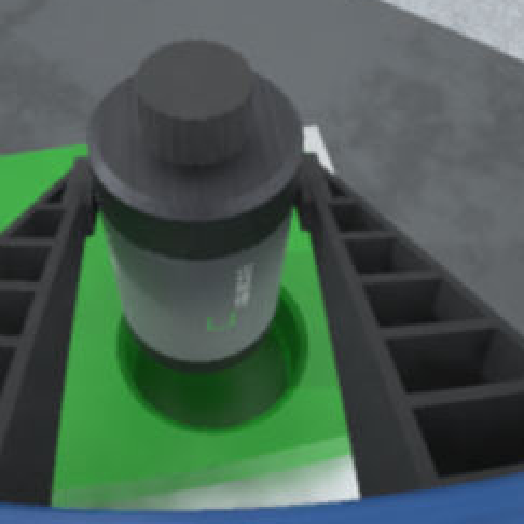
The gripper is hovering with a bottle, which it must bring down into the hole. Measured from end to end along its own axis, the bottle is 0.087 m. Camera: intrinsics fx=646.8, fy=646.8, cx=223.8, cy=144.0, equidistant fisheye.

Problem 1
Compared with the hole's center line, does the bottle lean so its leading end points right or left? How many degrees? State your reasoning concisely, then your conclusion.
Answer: Leading end at (199, 308)
50 mm back along its center line: (196, 203)
If it were straight, that would be at (197, 214)
The difference has a component of 0.6 px left
At about 4.6 px/mm, that's 0.6 / 4.6 = 0.1 mm
Its rear end leans asin(0.1 / 50) = 0° that way
Final answer: 0°
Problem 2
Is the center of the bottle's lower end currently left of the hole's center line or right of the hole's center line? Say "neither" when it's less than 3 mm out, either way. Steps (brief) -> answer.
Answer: Leading end at (199, 308), hole at (212, 341)
Gap along the axis ≈ 2.4 mm
Pushed straight in, it lands at (199, 311)
Its miss has a component of 13.1 px left
Scale that way ≈ 3.55 px/mm
Offset = 13.1 / 3.55 = 3.7 mm
Final answer: left
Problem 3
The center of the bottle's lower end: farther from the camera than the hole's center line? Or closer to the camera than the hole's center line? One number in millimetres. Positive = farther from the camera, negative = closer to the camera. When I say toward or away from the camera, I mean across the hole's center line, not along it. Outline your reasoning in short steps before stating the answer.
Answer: Leading end at (199, 308), hole at (212, 341)
Gap along the axis ≈ 2.4 mm
Pushed straight in, it lands at (199, 311)
Its miss has a component of 29.2 px farther from the camera
Scale that way ≈ 3.24 px/mm
Offset = 29.2 / 3.24 = 9.0 mm
Final answer: 9.0
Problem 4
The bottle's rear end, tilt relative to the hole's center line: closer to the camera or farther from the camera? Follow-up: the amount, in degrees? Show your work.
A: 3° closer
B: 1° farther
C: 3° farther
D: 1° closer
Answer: If it were straight, the bottle would be seen about 24° from end-on
It's seen about 27° from end-on
Its rear end leans 27 - 24 = 3° farther from the camera, so its leading end points closer to the camera
Final answer: C
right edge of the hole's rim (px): (301, 339)
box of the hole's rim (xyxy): [123, 263, 300, 426]
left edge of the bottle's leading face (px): (132, 307)
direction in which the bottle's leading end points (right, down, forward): [-0.02, 0.67, 0.75]
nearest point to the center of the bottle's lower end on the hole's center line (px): (212, 338)
